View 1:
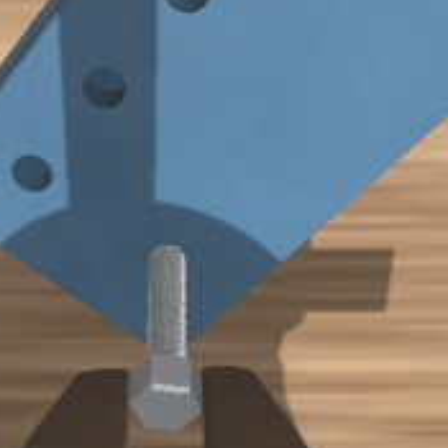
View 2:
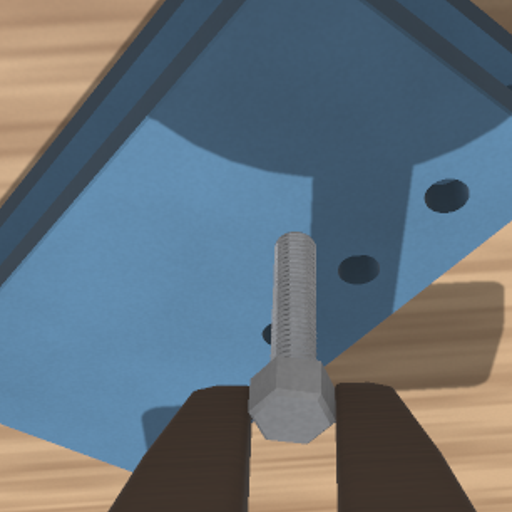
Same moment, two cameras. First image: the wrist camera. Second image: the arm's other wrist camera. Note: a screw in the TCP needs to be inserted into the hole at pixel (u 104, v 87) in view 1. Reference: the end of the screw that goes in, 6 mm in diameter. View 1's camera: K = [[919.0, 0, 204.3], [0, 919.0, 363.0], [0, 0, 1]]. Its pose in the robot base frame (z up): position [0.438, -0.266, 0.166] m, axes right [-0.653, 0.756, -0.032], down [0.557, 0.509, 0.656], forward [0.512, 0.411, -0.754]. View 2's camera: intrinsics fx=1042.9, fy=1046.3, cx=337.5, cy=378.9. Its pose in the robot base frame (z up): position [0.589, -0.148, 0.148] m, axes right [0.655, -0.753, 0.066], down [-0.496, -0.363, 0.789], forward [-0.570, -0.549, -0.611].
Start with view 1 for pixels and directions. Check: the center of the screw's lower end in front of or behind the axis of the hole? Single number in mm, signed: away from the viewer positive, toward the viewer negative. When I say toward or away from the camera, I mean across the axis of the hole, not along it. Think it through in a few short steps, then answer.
View 1: leading end at (168, 258), hole at (104, 87)
View 2: leading end at (295, 246), hole at (358, 269)
Let g be the gap along the axis, d the offset away from view 1's camera, and s the offset to the right in view 1
s ≈ 14.9 mm
In view 1 it looks 22.7 mm out along the axis: 0.43 g + 0.9 d - 0.1 s = 22.7
In view 2 it looks -4.2 mm out along the axis: 0.73 g - 0.66 d - 0.2 s = -4.2
Solving: g = 15.8 mm, d = 19.3 mm
=> 19.3
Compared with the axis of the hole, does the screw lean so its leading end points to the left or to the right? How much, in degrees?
Left, 4 degrees
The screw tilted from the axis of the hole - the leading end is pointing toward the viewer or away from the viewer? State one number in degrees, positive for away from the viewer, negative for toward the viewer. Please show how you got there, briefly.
Leading end at (168, 258)
30 mm back along its center line: (165, 396)
If it were straight, that would be at (154, 381)
The difference has a component of 13.5 px away from the viewer
At about 5.26 px/mm, that's 13.5 / 5.26 = 2.6 mm
Its tail end leans asin(2.6 / 30) = 5° that way, so its leading end points toward the viewer
=> -5
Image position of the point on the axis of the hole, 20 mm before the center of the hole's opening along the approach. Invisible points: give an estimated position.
(88, 147)
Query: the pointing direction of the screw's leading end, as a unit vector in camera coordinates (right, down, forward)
[-0.02, -0.73, 0.69]
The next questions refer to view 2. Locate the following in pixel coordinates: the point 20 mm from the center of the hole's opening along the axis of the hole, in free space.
(368, 362)
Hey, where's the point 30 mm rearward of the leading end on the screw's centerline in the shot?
(292, 403)
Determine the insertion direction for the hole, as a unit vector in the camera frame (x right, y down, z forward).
[-0.07, -0.79, 0.61]
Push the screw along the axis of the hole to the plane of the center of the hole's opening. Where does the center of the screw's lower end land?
(291, 172)
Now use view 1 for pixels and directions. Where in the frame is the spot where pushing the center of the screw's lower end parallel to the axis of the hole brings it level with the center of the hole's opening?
(173, 207)
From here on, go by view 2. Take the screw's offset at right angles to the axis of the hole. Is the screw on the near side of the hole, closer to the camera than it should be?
Yes
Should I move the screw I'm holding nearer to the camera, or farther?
I should move it farther.
